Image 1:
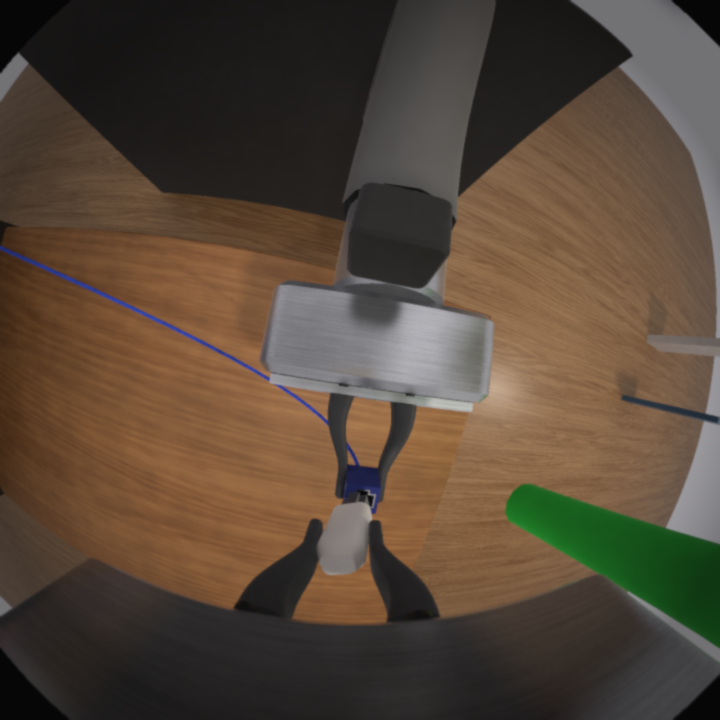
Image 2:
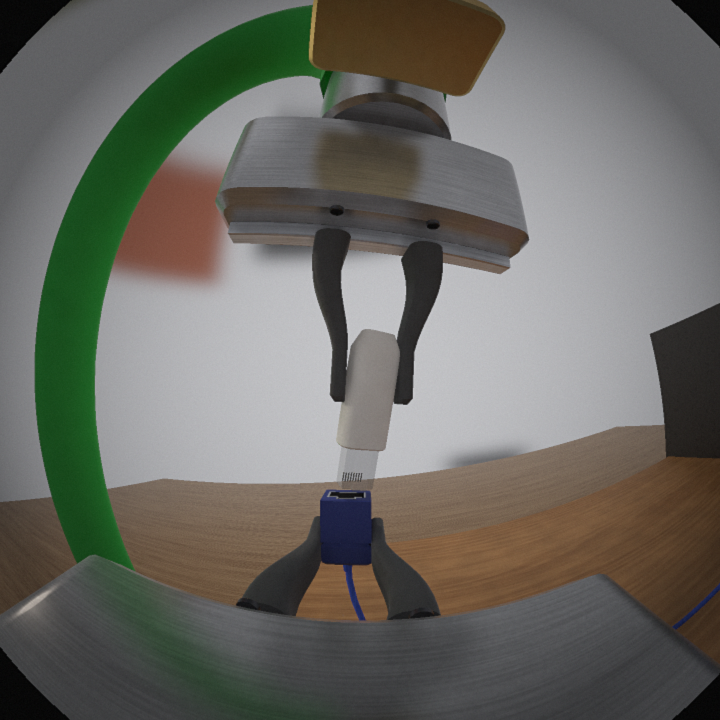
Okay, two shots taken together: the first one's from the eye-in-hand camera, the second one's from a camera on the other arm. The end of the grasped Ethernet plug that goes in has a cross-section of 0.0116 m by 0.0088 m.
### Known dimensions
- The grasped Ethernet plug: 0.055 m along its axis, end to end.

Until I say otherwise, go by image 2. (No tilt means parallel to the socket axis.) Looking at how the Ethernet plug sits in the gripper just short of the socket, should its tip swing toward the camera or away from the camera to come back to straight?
Its tip should swing 8° toward the camera.

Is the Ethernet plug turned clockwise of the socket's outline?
No.

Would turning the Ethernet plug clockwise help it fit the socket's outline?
Yes.

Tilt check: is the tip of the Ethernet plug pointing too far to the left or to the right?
left

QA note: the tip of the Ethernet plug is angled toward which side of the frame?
Left

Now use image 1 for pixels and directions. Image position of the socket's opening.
(361, 500)

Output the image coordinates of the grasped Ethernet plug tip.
(356, 502)

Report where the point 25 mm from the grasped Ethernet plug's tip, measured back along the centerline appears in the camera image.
(349, 524)

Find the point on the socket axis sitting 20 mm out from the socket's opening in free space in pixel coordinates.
(362, 522)

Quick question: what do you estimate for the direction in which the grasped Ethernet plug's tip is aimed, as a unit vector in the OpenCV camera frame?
[0.07, 0.08, 0.99]

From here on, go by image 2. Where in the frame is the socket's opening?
(347, 494)

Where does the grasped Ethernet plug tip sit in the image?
(354, 485)

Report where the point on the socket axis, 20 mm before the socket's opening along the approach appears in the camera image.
(347, 440)

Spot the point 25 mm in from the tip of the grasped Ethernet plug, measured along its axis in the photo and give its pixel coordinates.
(364, 418)

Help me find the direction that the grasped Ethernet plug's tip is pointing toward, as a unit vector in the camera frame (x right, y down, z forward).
[-0.15, 0.98, -0.09]

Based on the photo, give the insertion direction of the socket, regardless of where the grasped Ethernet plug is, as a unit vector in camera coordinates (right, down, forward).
[0.00, 0.98, -0.22]

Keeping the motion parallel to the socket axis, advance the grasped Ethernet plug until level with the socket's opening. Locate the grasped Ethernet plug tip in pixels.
(354, 495)

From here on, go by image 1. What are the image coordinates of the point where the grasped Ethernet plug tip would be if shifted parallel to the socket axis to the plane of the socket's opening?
(356, 498)
